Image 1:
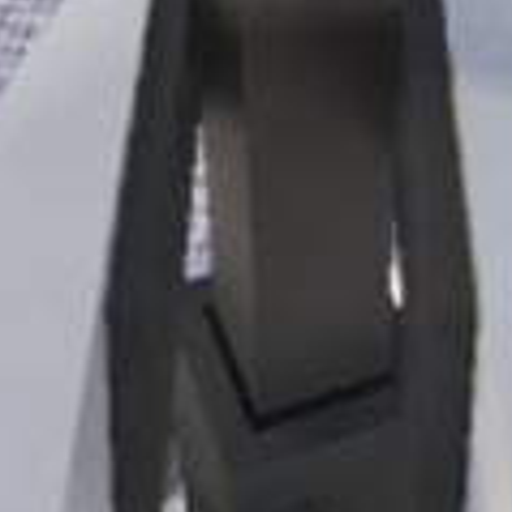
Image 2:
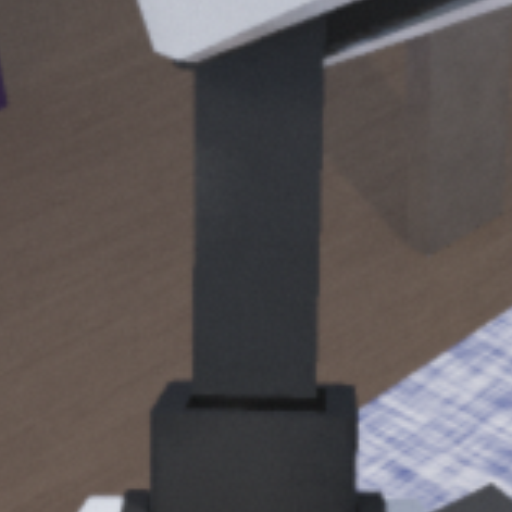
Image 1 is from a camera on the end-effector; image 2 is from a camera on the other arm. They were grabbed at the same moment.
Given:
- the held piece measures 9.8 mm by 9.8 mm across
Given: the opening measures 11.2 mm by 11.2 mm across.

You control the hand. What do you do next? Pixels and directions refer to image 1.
It's lined up and straight, so push it straight in.
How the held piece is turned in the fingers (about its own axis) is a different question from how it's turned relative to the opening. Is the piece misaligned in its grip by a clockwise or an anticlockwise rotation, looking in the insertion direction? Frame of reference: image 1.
Anticlockwise
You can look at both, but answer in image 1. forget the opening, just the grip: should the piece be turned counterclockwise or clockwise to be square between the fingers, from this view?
clockwise
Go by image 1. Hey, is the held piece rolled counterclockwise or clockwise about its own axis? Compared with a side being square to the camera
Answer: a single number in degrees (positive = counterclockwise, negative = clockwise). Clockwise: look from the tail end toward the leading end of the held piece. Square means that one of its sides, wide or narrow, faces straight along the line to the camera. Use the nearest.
20.0
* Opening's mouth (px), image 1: (298, 345)
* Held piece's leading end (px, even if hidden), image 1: (298, 339)
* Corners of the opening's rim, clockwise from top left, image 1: (201, 306), (341, 260), (398, 385), (251, 435)
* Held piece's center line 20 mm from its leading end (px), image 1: (297, 184)
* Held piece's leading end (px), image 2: (256, 390)
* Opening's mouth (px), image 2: (258, 398)
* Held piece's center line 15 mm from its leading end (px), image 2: (259, 205)
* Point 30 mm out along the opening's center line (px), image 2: (264, 17)
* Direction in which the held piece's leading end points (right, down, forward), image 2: [-0.02, 0.97, 0.23]
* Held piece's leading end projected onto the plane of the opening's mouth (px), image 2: (256, 397)
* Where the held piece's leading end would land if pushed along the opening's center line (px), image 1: (298, 343)
